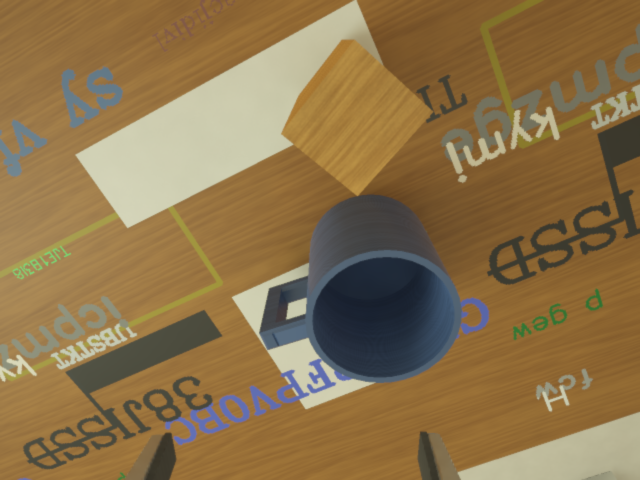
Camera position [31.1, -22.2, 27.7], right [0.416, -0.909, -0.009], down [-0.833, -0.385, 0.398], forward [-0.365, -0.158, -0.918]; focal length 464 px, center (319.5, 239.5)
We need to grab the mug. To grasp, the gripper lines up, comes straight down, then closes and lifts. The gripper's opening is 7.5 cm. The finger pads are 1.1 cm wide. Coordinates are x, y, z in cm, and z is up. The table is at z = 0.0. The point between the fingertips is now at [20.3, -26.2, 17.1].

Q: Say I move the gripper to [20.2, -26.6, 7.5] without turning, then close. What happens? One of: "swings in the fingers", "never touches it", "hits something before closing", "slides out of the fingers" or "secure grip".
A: secure grip
